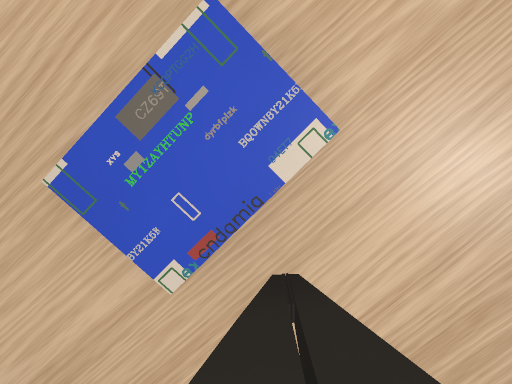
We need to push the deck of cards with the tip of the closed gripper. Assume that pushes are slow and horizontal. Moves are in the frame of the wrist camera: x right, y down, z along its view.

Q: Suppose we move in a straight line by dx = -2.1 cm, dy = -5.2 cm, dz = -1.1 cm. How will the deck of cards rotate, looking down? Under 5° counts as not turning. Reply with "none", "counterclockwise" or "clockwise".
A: counterclockwise
